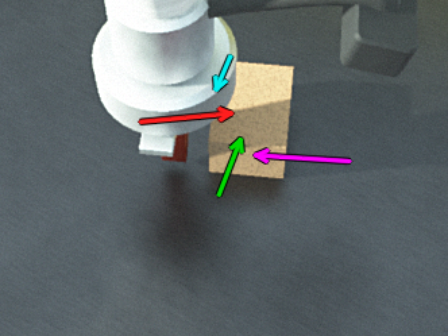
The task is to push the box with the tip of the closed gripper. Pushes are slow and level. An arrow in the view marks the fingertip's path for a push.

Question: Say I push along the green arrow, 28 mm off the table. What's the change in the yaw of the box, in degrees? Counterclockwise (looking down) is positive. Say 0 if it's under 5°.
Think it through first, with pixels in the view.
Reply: The push goes from (218, 195) to (240, 139).
In the view, it goes mostly up.
The center of mass is at (251, 119). Projected to the push's height, it's at (251, 110).
The push's line passes through the center of mass.
Pushing up, through the center of mass, slides it with almost no turn.
Answer: 0
